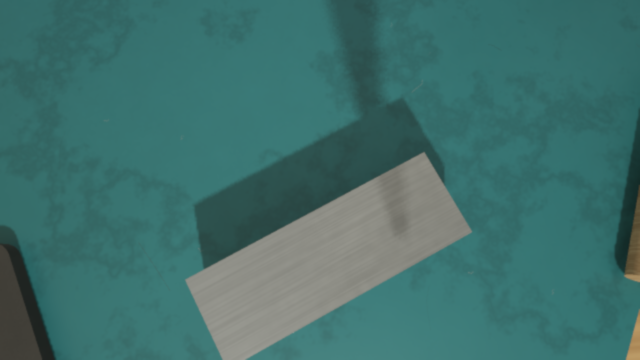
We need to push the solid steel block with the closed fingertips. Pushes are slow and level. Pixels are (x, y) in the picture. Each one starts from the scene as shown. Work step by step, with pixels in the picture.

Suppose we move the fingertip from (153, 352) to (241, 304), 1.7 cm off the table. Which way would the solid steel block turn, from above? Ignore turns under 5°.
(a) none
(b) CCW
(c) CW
Center of mass: (329, 256)
The line of the push goes through the center of mass.
That leaves almost no lever to turn it.
Answer: a

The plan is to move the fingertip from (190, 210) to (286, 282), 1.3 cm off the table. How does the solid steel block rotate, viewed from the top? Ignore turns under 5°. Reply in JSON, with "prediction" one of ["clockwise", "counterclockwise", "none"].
Center of mass: (329, 256)
Looking along the push, its line passes 2.0 cm right of the center of mass.
Pushing on the right turns it counterclockwise.
Answer: {"prediction": "counterclockwise"}

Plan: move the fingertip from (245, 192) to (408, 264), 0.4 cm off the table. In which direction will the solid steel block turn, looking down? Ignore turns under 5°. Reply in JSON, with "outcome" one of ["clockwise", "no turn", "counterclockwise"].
Center of mass: (329, 256)
Looking along the push, its line passes 1.2 cm left of the center of mass.
Pushing on the left turns it clockwise.
Answer: {"outcome": "clockwise"}
